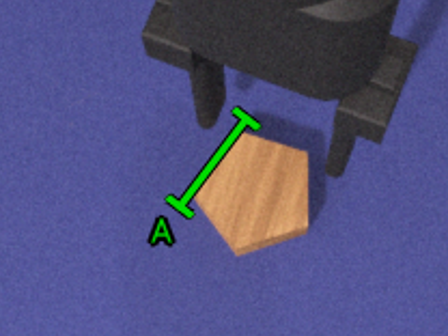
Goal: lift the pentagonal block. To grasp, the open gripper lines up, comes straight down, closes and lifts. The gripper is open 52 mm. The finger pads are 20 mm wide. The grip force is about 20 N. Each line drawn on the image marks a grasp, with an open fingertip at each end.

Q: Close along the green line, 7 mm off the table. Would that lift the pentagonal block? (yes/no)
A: yes
